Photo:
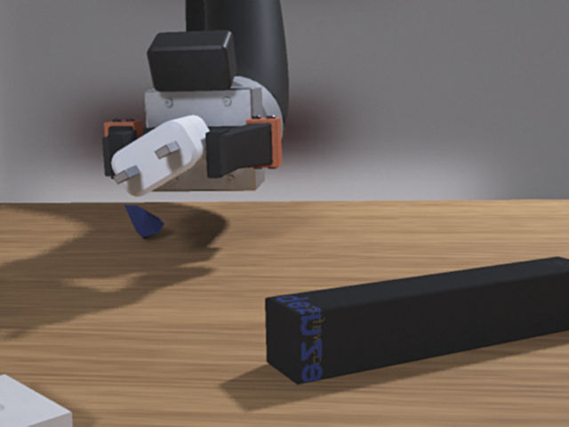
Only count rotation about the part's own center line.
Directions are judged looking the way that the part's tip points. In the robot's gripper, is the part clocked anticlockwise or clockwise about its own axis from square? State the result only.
Clockwise

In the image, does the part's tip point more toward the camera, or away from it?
Toward

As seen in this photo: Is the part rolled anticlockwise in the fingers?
Yes
